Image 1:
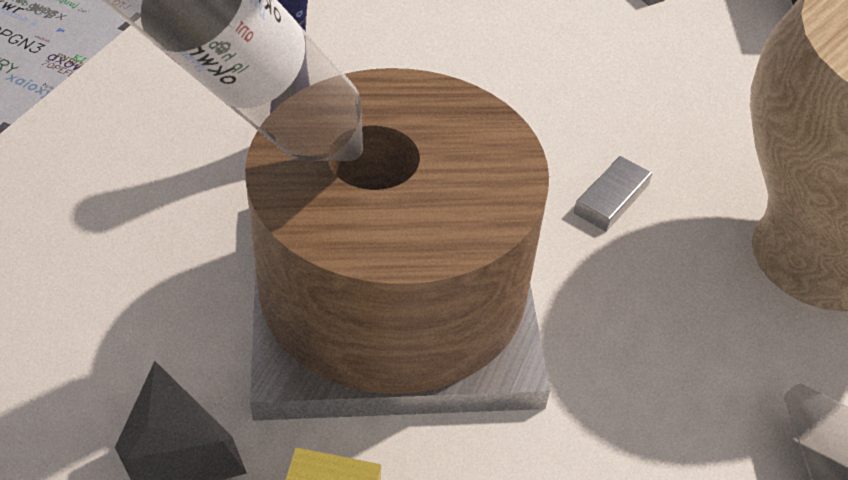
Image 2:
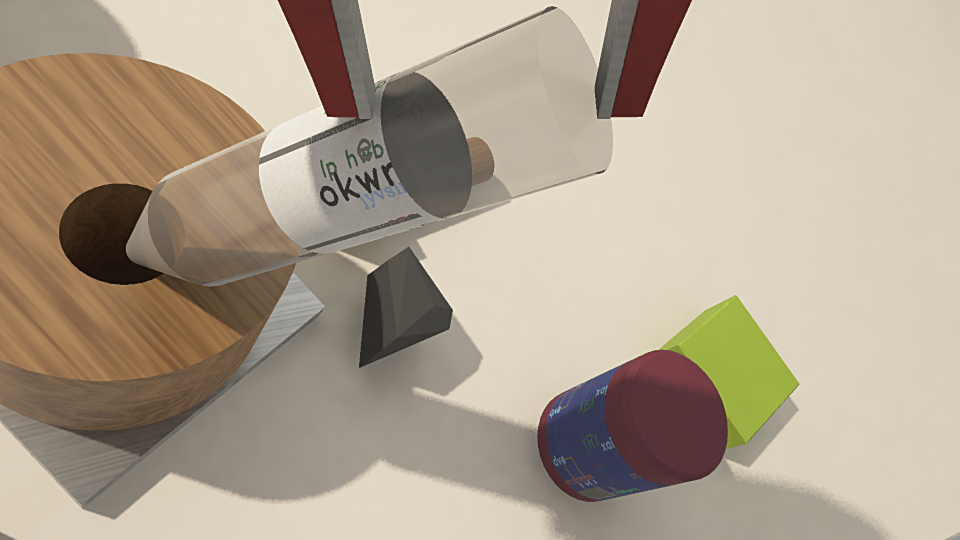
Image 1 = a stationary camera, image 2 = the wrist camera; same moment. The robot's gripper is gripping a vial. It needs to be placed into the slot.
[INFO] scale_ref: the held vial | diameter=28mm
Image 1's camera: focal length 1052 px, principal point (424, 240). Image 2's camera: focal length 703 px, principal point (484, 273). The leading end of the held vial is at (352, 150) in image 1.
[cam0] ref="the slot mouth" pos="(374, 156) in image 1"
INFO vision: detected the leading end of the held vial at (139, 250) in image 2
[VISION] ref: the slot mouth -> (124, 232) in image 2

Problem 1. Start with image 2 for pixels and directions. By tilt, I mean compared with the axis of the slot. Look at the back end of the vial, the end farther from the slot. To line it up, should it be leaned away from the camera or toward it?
Away

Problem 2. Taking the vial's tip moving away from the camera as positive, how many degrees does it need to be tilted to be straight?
-7°

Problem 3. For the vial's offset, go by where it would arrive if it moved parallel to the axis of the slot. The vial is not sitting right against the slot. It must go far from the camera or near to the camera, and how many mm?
Far from the camera, by 5.6 mm.

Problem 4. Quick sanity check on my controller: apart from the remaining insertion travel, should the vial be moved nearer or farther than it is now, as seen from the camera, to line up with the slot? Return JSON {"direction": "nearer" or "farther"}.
{"direction": "farther"}

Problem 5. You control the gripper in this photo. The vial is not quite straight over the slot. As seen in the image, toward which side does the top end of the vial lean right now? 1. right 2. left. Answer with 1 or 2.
1

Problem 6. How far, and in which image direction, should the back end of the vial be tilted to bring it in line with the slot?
31° to the left

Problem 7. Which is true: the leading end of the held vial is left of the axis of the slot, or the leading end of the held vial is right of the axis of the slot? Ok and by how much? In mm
Right, 3.6 mm

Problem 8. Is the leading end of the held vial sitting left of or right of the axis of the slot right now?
Right
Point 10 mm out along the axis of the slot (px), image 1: (374, 133)
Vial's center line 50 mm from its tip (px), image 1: (275, 77)
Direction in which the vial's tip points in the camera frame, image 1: [0.35, 0.32, 0.88]
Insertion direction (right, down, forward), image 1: [-0.05, 0.66, 0.75]
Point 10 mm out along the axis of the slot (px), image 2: (125, 214)
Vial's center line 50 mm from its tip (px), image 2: (277, 200)
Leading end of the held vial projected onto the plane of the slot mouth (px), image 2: (138, 253)
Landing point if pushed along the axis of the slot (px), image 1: (352, 155)

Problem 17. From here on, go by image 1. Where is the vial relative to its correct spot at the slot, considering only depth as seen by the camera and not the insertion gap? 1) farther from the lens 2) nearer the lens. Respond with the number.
1

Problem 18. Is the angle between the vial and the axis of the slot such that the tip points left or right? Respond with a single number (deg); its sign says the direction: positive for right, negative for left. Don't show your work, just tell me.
24

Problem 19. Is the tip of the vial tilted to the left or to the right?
The tip is tilted to the right.
